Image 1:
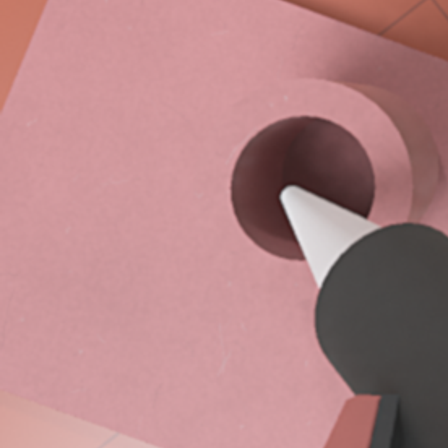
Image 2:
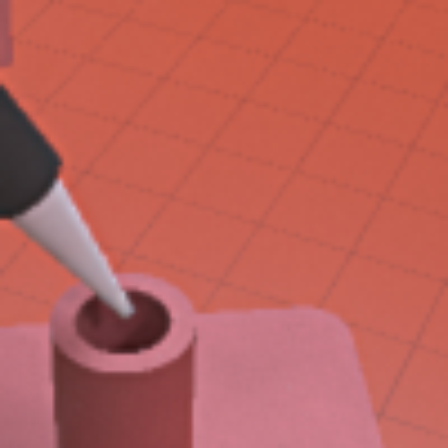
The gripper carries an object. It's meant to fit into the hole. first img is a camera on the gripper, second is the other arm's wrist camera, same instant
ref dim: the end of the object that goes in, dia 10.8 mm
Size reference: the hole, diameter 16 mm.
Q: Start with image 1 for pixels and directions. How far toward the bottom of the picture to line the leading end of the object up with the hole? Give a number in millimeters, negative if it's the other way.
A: -0.8

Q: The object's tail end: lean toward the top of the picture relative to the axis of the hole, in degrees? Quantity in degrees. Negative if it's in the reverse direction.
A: -14

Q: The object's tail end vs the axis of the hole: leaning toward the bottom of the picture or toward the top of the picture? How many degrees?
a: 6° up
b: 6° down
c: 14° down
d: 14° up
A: c

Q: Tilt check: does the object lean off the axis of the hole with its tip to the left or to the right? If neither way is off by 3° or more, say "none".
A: Left

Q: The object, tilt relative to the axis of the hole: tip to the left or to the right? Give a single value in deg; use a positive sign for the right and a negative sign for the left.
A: -28
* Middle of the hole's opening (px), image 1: (302, 187)
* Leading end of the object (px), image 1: (291, 196)
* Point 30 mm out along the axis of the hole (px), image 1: (241, 210)
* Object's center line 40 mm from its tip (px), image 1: (437, 346)
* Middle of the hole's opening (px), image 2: (123, 320)
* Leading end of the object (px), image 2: (126, 312)
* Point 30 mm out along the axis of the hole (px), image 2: (121, 175)
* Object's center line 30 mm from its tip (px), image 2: (23, 187)
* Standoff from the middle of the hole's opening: 0.7 mm
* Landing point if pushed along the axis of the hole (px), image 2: (127, 315)
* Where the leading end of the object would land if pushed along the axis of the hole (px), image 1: (292, 195)

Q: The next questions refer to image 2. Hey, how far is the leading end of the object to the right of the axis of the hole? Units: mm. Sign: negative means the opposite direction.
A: 0.7

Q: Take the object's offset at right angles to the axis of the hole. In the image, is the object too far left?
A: No
